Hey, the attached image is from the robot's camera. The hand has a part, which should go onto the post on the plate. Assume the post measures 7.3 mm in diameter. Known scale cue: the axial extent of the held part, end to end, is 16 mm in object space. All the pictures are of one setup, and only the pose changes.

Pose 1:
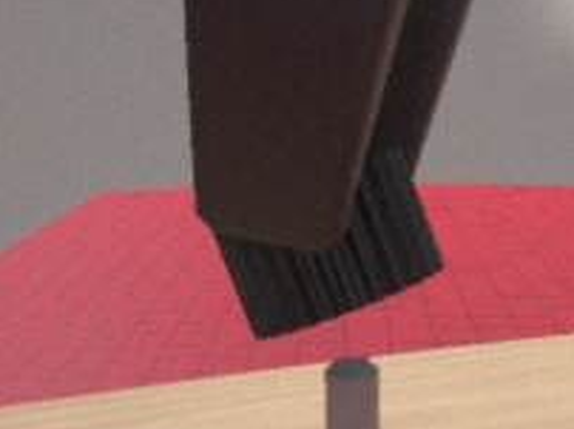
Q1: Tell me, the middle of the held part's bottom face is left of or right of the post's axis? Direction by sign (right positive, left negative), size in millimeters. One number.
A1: -0.3
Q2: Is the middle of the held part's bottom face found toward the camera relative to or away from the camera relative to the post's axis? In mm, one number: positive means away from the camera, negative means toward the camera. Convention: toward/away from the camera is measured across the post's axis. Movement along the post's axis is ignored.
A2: 0.1
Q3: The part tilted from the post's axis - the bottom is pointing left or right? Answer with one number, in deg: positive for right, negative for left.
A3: 20
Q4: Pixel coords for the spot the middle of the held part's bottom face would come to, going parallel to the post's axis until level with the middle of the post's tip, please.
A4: (349, 361)

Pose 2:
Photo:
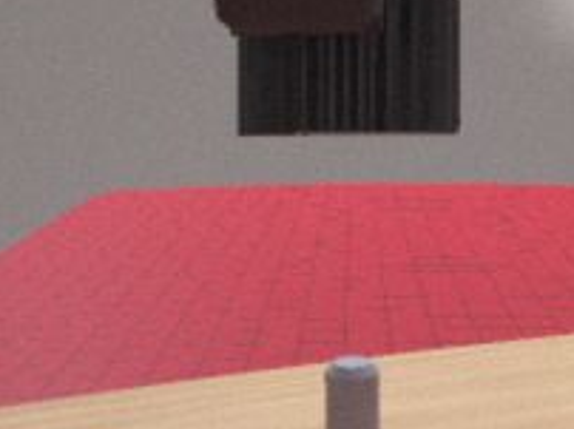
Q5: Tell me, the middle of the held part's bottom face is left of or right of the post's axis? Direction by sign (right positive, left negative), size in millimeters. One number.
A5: -0.2
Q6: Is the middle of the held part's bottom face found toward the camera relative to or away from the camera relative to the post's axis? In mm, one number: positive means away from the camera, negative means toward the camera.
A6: -5.2
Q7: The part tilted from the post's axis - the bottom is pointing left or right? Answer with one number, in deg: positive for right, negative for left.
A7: 0
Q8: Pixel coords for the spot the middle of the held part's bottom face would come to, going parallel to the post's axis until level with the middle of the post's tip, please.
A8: (350, 374)

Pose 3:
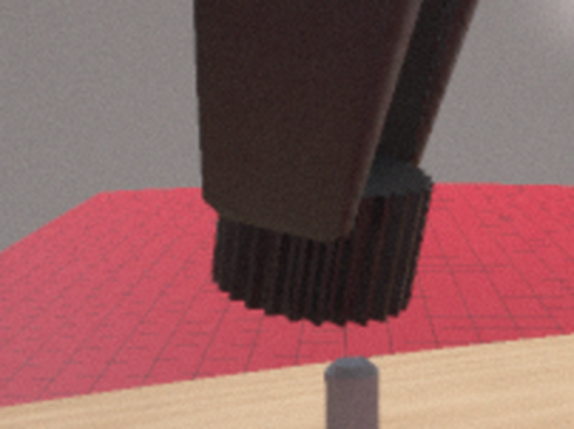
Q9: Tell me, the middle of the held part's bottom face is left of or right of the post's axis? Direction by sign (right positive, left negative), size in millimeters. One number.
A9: -5.2
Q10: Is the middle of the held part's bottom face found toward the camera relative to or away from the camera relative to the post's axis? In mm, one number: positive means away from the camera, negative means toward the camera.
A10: 2.1
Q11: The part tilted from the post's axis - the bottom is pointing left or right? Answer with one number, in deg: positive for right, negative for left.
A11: -10
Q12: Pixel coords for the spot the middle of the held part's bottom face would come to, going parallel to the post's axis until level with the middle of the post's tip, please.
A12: (312, 357)

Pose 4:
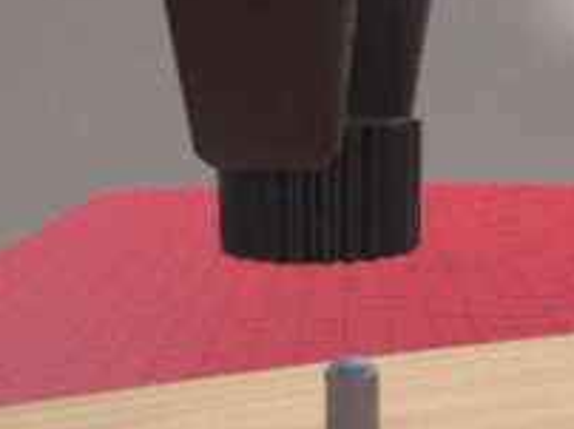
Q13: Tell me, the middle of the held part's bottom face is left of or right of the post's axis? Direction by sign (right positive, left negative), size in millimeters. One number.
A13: -3.9
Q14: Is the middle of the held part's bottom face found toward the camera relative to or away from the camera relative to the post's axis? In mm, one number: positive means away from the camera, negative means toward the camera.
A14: 4.1
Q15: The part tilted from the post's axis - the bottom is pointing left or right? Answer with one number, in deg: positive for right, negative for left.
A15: 0
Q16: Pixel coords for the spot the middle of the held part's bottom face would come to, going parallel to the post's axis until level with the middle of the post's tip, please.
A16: (322, 353)

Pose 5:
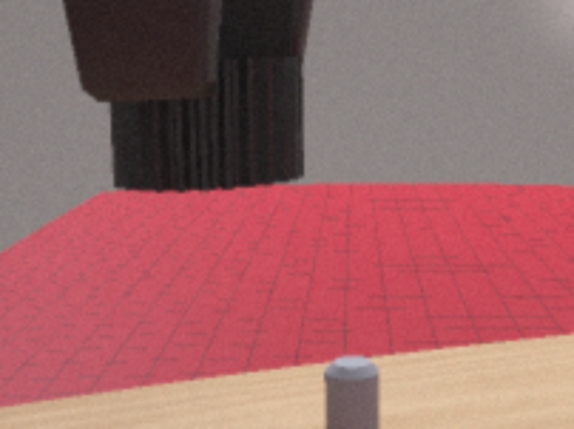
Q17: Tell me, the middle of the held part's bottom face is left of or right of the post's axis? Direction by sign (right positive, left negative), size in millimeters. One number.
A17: -18.4
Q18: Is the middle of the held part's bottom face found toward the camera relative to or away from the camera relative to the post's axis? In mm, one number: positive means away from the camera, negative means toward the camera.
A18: 12.8
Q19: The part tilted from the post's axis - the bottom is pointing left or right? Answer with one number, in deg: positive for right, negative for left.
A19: 0
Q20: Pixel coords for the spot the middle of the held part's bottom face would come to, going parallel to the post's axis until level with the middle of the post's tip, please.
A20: (216, 340)

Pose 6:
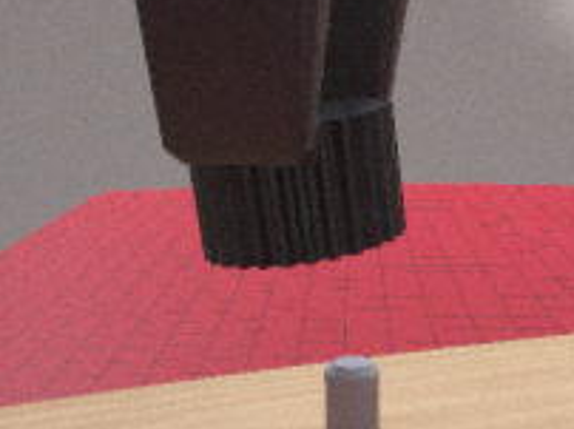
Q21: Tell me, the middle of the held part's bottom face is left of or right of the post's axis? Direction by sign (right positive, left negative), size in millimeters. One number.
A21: -5.8
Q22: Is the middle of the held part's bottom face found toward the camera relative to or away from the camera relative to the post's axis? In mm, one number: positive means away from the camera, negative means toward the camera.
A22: 2.0
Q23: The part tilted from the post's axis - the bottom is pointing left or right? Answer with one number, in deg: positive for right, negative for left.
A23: 7
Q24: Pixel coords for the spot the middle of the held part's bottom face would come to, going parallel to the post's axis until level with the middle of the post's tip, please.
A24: (307, 358)

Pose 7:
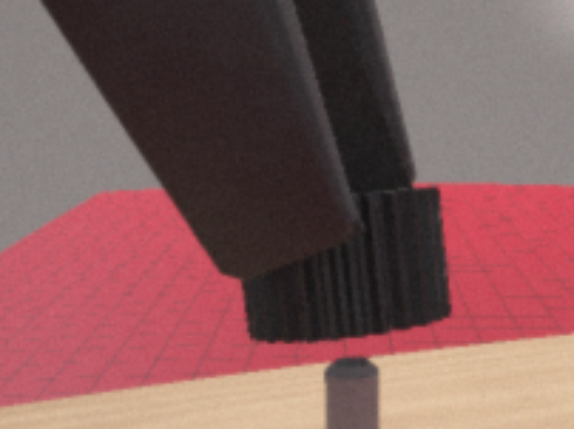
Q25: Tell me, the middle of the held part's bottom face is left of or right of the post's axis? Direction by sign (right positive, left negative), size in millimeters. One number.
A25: -0.2
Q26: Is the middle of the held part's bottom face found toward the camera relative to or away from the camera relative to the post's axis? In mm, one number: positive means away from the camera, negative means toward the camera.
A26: -1.3
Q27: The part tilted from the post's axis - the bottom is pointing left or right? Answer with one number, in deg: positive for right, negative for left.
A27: 6
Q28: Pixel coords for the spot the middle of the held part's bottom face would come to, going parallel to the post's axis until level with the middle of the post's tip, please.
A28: (350, 364)
